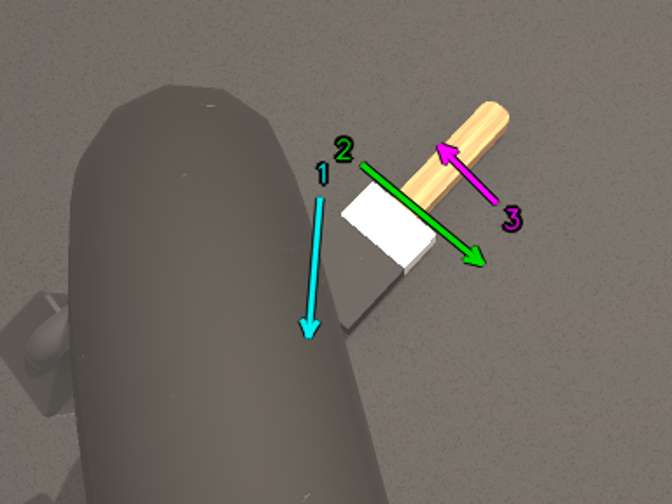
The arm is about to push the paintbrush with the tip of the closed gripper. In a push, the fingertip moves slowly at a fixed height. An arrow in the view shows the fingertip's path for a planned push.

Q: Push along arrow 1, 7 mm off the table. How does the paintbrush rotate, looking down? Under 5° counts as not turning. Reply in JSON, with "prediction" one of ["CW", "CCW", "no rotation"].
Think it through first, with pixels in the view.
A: The push goes from [320, 199] to [308, 335].
In the view, it goes mostly down.
The center of mass is at [395, 221].
The push's line passes left of the center of mass.
Pushing down, left of the center of mass, turns it counterclockwise.
Answer: {"prediction": "CCW"}
